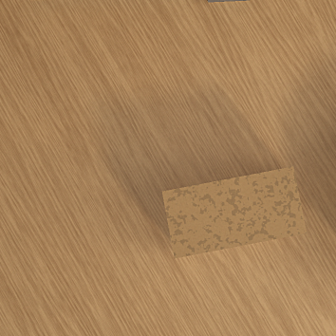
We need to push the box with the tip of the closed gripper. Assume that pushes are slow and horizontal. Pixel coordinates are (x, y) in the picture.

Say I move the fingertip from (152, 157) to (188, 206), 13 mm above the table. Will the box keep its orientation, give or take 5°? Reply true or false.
false

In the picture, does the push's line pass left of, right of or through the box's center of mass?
Left of it

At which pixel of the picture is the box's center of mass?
(232, 210)
